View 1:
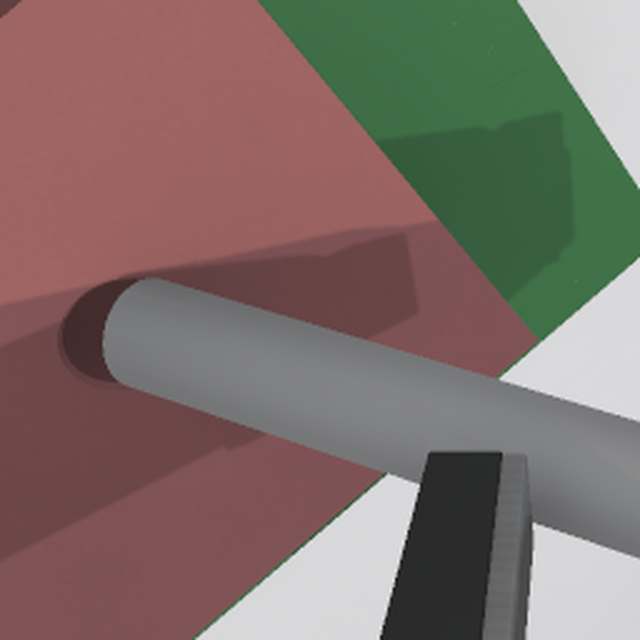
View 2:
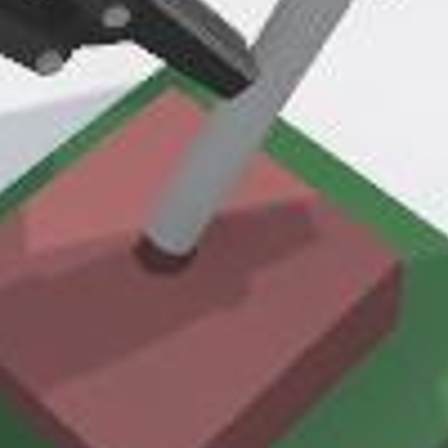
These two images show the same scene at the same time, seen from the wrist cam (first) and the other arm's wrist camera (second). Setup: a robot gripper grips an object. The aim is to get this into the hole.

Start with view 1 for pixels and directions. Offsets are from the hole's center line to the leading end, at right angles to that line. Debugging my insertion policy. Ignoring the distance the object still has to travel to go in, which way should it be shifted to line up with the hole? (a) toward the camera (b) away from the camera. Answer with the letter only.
b
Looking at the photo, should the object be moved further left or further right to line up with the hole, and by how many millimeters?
Further left, 2.0 mm
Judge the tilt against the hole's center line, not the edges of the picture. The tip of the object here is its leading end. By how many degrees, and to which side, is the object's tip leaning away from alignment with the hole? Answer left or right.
32 degrees, left
